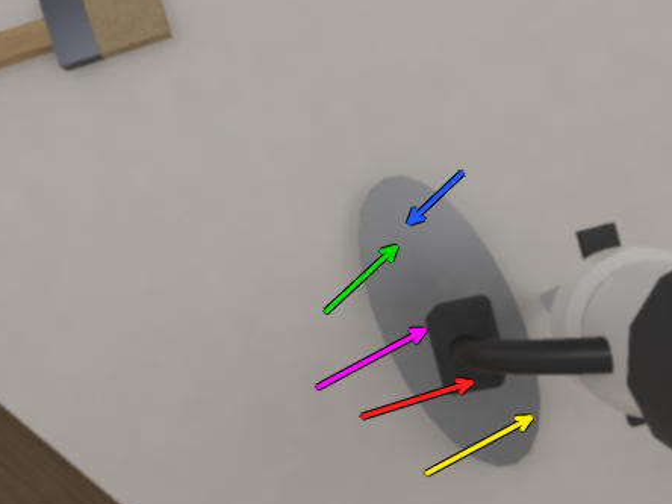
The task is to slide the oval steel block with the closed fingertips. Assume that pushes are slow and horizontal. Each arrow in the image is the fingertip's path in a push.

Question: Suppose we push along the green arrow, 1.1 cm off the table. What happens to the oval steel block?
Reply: It slides, and turns clockwise by about 15° (seen from above).
